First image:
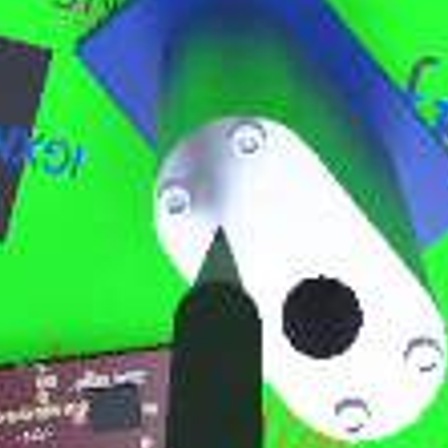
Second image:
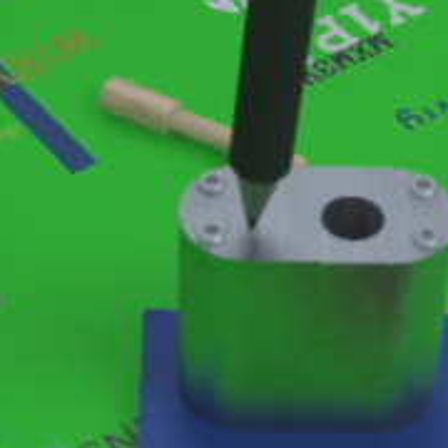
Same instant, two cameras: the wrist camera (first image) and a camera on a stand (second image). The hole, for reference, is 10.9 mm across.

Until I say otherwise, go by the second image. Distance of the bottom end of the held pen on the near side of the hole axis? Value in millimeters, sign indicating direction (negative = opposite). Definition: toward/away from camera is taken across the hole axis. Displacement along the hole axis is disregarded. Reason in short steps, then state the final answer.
The second image: leading end at (251, 228), hole at (352, 218)
The first image: leading end at (220, 230), hole at (321, 317)
Let g be the gap along the axis, d the offset away from the second image's camera, and s the offset to the right in the second image
s ≈ -17.0 mm
In the second image it looks -3.0 mm out along the axis: 0.72 g + 0.7 d + 0.02 s = -3.0
In the first image it looks -11.3 mm across the axis (right is positive): 0.89 d + 0.45 s = -11.3
Solving: g = 0.3 mm, d = -4.1 mm
Final answer: 4.1
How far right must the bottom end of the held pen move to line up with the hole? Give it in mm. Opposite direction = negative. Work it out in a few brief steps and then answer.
Leading end at (251, 228), hole at (352, 218)
Gap along the axis ≈ 0.2 mm
Pushed straight in, it lands at (251, 228)
Its miss has a component of 100.6 px left
Scale that way ≈ 5.92 px/mm
Offset = 100.6 / 5.92 = 17.0 mm
Final answer: 17.0
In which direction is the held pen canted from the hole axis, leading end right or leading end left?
left
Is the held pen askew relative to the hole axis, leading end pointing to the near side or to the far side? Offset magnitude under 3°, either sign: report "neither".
far side
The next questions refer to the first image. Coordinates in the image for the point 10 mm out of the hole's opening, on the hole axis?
(329, 365)
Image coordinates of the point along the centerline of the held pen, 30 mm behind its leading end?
(215, 402)
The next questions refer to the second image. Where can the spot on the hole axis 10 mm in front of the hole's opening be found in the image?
(356, 175)
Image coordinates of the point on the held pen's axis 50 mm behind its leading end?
(279, 18)
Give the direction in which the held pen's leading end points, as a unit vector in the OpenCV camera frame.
[-0.10, 0.61, 0.78]
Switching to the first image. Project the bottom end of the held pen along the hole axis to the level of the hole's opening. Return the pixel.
(220, 229)
